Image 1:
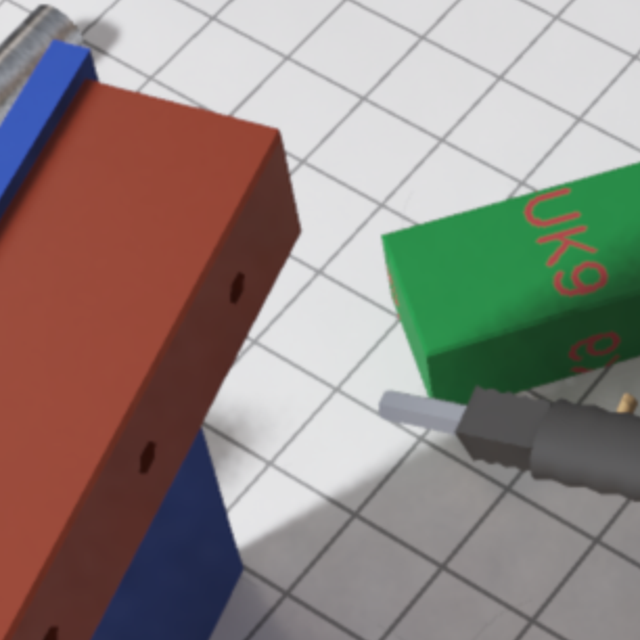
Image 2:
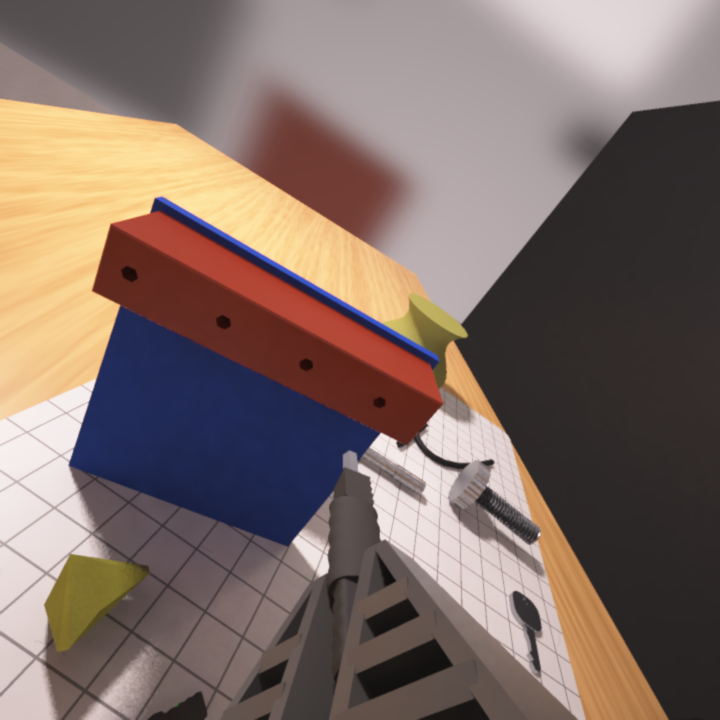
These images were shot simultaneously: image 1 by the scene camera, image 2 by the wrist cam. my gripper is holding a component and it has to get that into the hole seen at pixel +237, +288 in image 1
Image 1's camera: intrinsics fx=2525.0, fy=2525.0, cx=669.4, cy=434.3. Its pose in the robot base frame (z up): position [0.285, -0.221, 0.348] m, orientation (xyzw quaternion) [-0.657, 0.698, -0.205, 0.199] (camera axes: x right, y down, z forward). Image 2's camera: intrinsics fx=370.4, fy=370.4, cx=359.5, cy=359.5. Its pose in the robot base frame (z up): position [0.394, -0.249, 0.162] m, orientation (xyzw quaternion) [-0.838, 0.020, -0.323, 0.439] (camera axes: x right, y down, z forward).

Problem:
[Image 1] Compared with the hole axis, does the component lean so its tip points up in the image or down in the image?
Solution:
Down
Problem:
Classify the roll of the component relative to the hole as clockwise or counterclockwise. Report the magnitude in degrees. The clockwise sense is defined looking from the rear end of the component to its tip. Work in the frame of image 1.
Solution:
6° counterclockwise
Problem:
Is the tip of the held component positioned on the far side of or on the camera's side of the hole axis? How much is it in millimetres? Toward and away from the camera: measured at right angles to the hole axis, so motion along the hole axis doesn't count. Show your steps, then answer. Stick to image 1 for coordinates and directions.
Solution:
Image 1: tip at [386, 404], hole at [237, 288]
Image 2: tip at [350, 456], hole at [379, 402]
Let g be the gap along the axis, d the offset away from image 1's camera, and s the offset downward in image 1
s ≈ 8.5 mm
In image 1 it looks 19.9 mm out along the axis: 0.94 g + 0.35 d - 0.01 s = 19.9
In image 2 it looks 13.0 mm out along the axis: 0.58 g + 0.81 d - 0.08 s = 13.0
Solving: g = 20.4 mm, d = 2.3 mm
=> 2.3 mm to the far side
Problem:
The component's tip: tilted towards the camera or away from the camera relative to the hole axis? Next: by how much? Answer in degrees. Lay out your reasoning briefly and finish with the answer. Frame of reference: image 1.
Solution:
If it were straight, the component would be seen about 73° from end-on
It's seen about 59° from end-on
Its rear end leans 73 - 59 = 14° towards the camera, so its tip points away from the camera
=> 14° away
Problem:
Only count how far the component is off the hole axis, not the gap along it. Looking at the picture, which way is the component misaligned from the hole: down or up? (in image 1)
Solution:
Down
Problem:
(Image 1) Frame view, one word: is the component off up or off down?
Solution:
down
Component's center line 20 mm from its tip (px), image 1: [535, 436]
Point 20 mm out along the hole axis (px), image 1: [396, 331]
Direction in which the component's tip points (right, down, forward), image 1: [-0.89, -0.18, 0.41]
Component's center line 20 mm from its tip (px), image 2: [353, 506]
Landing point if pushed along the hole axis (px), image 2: [351, 409]
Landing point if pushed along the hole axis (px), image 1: [224, 359]
